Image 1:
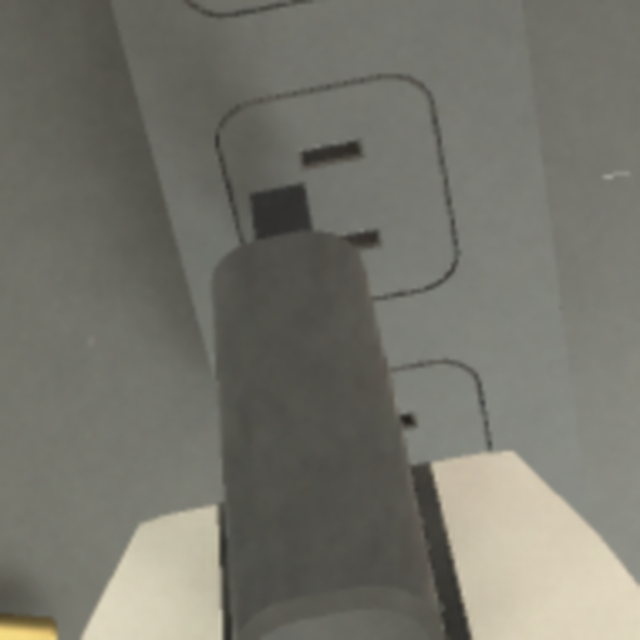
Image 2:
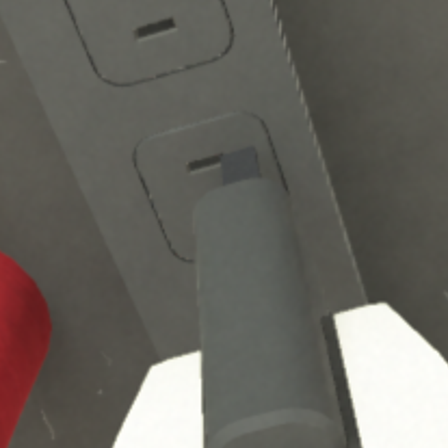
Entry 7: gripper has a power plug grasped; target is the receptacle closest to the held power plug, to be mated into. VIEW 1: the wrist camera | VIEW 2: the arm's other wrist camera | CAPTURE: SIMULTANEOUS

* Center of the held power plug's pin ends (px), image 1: [289, 235]
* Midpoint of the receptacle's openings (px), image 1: [340, 199]
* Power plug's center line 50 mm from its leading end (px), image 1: [341, 591]
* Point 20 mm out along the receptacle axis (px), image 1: [363, 312]
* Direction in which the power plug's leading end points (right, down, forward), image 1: [-0.02, -0.46, 0.89]
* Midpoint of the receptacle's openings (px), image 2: [216, 190]
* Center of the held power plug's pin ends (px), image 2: [248, 180]
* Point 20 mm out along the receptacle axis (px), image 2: [224, 266]
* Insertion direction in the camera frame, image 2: [-0.02, -0.46, 0.89]
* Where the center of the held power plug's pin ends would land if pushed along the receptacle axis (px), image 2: [247, 172]
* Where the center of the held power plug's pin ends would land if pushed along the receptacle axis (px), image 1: [287, 224]
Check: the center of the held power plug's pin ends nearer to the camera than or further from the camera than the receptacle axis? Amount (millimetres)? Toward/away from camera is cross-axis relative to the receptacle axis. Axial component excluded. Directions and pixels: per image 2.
Nearer, 3.2 mm
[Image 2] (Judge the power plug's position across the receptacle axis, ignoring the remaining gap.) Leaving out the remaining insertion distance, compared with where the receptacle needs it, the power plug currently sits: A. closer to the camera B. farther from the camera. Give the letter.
A
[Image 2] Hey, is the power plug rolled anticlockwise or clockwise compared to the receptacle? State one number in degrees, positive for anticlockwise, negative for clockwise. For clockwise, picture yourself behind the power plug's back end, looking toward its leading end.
1
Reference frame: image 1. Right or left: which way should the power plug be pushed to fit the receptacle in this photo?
It should be pushed to the right.
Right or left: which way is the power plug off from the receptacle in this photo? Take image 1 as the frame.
It's off to the left.
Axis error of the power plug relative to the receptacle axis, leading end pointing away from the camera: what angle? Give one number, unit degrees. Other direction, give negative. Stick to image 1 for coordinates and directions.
0
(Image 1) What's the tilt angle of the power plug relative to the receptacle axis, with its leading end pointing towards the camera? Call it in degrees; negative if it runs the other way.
0
